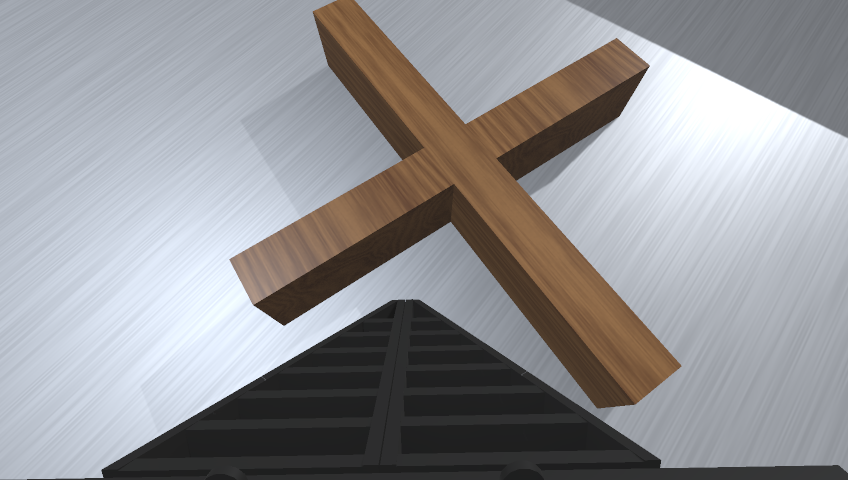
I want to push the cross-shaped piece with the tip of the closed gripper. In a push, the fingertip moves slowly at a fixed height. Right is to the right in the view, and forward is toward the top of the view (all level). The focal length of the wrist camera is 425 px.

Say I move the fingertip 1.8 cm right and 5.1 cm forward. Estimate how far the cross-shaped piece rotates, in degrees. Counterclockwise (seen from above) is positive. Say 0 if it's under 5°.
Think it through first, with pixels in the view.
The push goes from [406, 313] to [463, 162].
In the view, it goes mostly up.
The center of mass is at [457, 175].
The push's line passes through the center of mass.
Pushing up, through the center of mass, slides it with almost no turn.
Answer: 0

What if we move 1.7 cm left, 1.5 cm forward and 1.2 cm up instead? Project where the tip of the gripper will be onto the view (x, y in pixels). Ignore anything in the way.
[343, 248]
